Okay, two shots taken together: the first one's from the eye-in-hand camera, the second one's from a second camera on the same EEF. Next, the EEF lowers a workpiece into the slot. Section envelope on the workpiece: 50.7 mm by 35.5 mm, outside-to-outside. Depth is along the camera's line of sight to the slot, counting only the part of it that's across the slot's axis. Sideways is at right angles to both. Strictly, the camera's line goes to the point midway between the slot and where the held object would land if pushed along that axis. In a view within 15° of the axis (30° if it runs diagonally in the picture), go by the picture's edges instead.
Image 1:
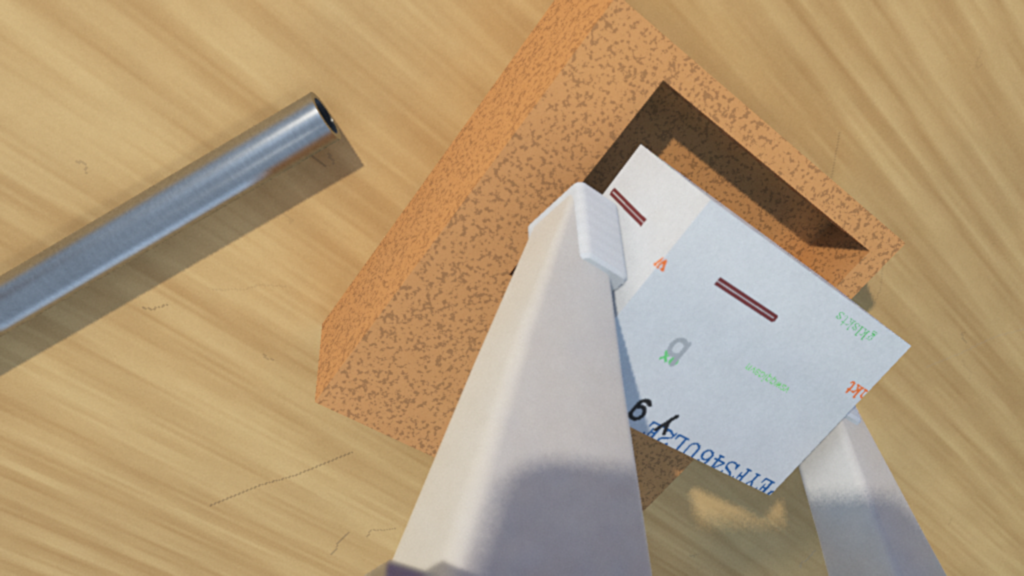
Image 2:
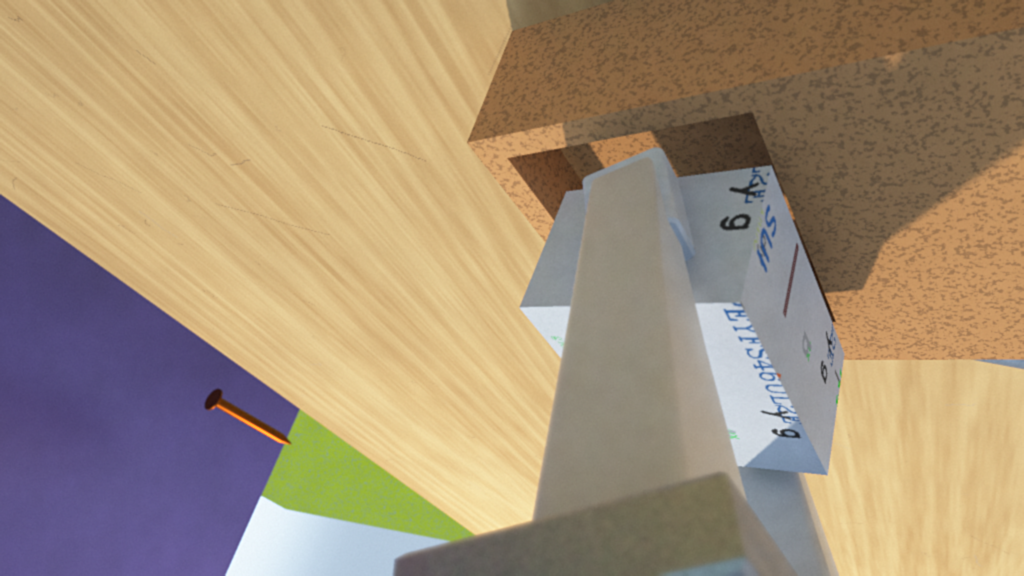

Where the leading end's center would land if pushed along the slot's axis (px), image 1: x=666, y=278
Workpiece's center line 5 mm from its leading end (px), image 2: x=705, y=298
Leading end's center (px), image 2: x=710, y=276
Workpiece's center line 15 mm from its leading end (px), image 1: x=714, y=334
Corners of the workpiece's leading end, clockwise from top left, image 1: x=640, y=144, x=823, y=278, x=706, y=411, x=516, y=309
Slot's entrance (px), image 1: x=696, y=262
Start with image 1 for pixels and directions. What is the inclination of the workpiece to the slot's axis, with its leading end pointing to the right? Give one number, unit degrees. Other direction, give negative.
-3
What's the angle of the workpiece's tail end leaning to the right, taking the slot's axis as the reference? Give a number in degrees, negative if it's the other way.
3
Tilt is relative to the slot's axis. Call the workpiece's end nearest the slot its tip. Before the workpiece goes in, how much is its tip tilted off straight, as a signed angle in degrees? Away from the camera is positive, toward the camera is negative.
-3°
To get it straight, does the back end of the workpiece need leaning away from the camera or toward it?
Toward the camera
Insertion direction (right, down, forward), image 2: [0.27, -0.83, 0.48]
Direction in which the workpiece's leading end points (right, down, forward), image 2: [0.33, -0.80, 0.50]
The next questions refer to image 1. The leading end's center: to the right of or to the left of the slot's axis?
Left
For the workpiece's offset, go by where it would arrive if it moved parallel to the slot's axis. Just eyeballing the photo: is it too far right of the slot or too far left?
It's too far left.
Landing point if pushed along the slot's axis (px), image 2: x=715, y=250
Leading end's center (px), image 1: x=677, y=293
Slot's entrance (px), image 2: x=680, y=244
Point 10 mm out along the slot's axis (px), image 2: x=671, y=288
